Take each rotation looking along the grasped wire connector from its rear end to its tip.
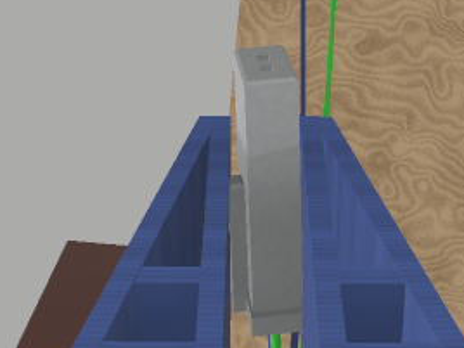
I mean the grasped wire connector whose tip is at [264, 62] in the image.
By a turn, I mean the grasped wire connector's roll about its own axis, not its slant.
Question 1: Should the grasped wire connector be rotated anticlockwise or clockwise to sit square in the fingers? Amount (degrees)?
8.3 deg anticlockwise
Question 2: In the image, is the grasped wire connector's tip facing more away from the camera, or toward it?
toward
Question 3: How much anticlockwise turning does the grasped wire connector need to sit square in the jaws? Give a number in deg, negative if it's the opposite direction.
8.3
